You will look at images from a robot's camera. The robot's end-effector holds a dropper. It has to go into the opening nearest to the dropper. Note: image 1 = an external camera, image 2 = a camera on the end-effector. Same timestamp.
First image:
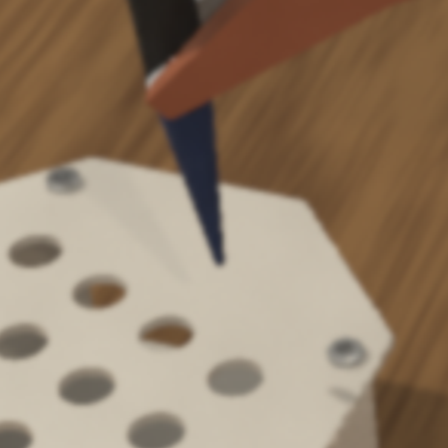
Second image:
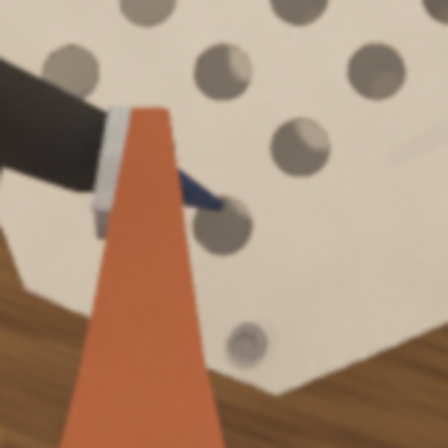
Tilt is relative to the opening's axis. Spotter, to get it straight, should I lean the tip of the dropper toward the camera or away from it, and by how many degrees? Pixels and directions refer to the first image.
Toward the camera, 15°
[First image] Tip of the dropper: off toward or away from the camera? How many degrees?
Away, 15°
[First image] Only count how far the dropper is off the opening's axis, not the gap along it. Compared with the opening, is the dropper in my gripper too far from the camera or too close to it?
It's too far from the camera.
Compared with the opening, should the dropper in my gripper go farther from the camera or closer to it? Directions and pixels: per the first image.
It should go closer to the camera.
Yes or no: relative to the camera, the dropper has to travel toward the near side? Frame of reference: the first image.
Yes
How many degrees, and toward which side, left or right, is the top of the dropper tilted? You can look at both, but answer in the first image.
3 degrees, left
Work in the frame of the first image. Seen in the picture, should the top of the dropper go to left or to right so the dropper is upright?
right
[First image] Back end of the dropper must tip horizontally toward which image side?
Right
